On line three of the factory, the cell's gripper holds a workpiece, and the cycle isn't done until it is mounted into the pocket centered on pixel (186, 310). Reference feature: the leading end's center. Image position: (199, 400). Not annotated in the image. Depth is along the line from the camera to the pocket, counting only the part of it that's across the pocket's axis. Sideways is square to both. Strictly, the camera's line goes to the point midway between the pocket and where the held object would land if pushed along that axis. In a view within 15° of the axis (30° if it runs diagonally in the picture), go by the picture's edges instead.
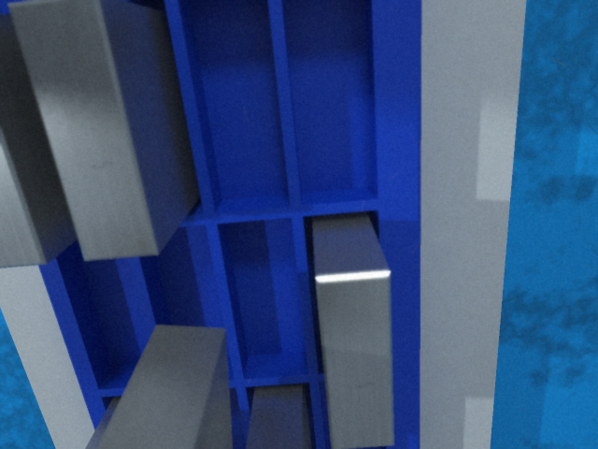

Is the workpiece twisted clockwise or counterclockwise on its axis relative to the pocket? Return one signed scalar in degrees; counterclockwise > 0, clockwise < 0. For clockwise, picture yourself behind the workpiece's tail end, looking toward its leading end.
-7
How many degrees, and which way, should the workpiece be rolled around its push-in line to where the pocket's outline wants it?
7° counterclockwise.
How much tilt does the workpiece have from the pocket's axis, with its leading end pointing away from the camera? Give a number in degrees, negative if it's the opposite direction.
-6
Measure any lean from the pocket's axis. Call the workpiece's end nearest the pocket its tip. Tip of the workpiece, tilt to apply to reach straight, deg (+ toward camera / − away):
-6°
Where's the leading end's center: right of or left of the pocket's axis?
right
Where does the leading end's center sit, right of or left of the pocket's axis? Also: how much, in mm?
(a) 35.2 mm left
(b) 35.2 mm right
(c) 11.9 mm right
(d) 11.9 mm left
c
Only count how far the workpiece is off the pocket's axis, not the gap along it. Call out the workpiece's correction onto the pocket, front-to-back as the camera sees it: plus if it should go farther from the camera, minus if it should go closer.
-5.3 mm
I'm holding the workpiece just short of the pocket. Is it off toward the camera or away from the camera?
It's off away from the camera.
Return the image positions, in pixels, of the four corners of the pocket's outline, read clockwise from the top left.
(132, 231), (205, 224), (234, 379), (170, 384)
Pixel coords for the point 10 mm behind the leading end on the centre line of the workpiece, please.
(189, 434)
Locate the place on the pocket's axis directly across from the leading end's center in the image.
(160, 370)
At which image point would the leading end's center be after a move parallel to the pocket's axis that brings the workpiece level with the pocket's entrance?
(218, 336)
